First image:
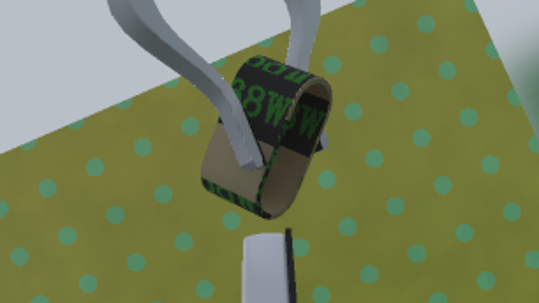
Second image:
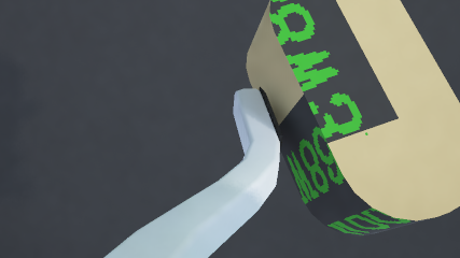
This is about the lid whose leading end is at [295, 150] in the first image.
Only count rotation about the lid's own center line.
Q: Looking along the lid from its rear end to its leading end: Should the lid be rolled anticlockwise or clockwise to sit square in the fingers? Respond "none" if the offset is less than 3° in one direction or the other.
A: Clockwise
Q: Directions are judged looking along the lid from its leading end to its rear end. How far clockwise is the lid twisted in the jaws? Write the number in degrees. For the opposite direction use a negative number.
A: +19.1
